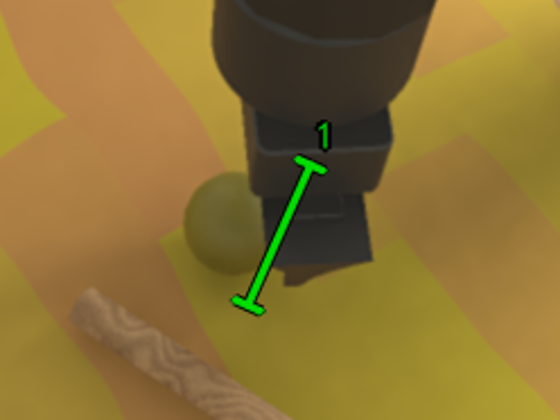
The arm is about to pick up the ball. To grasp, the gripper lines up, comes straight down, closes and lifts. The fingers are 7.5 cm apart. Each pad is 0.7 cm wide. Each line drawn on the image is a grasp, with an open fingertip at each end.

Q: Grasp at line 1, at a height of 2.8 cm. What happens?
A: A finger catches its edge, and pushes it aside.
